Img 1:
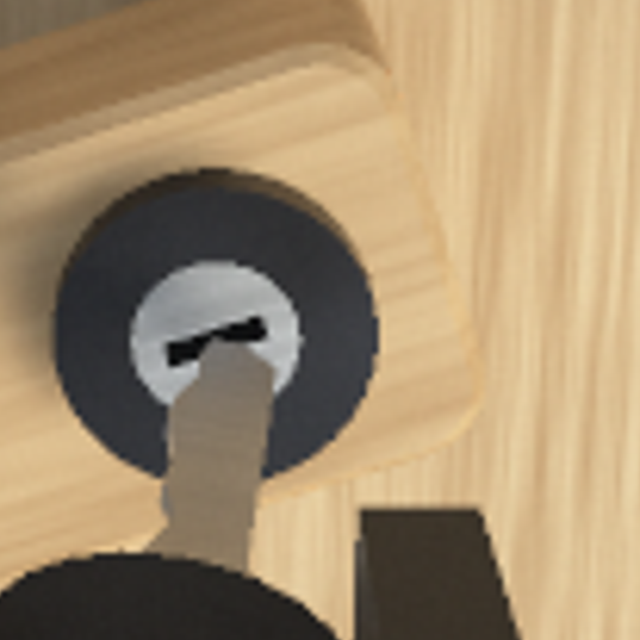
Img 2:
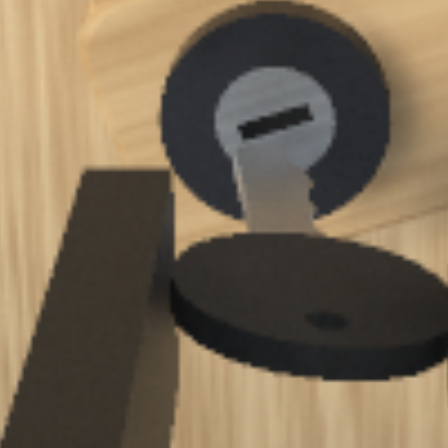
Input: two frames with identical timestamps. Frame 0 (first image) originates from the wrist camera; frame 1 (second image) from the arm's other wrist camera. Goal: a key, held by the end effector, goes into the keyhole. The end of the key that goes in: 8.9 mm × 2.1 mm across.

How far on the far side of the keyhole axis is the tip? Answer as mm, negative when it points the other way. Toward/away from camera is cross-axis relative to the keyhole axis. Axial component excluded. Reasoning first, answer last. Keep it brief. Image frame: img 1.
Img 1: tip at [226, 351], keyhole at [215, 341]
Img 2: tip at [267, 151], keyhole at [275, 122]
Let g be the gap along the axis, d the offset away from img 1's camera, and s the offset to the right in img 1
s ≈ 0.9 mm
In img 1 it looks 0.9 mm out along the axis: 0.4 g + 0.92 d - 0.01 s = 0.9
In img 2 it looks 3.5 mm out along the axis: 0.41 g - 0.9 d + 0.14 s = 3.5
Solving: g = 5.3 mm, d = -1.3 mm
Answer: -1.3
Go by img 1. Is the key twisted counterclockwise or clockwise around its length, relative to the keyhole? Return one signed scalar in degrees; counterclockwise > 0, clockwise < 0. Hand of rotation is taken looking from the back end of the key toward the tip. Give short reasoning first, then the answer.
Across its tip, its midline runs from [211, 349] to [242, 354]
Matched to the keyhole, that would run from [212, 355] to [241, 348]
So it's rolled about 27° clockwise
Answer: -27
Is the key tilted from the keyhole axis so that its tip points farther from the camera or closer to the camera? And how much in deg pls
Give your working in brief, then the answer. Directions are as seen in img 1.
If it were straight, the key would be seen about 24° from end-on
It's seen about 31° from end-on
Its back end leans 31 - 24 = 7° farther from the camera, so its tip points closer to the camera
Answer: Closer, 7°
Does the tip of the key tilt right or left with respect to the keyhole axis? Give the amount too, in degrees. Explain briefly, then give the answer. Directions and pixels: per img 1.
Tip at [226, 351]
30 mm back along its center line: [187, 558]
If it were straight, that would be at [240, 517]
The difference has a component of 57.0 px left
At about 13.63 px/mm, that's 57.0 / 13.63 = 4.2 mm
Its back end leans asin(4.2 / 30) = 8° that way, so its tip points right
Answer: Right, 8°
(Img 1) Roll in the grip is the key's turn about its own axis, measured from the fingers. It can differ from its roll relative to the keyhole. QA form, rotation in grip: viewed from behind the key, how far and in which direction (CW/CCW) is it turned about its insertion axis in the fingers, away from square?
8° CW
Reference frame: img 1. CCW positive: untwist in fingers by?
+8°
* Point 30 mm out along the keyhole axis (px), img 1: [227, 500]
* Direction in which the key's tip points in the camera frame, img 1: [0.12, -0.45, 0.88]
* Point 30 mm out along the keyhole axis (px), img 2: [266, 237]
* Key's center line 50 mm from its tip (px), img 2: [319, 320]
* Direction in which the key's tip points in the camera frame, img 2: [-0.12, -0.19, 0.97]
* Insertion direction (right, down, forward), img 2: [0.01, -0.31, 0.95]
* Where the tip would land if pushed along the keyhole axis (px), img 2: [269, 132]
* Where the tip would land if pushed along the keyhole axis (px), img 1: [224, 326]
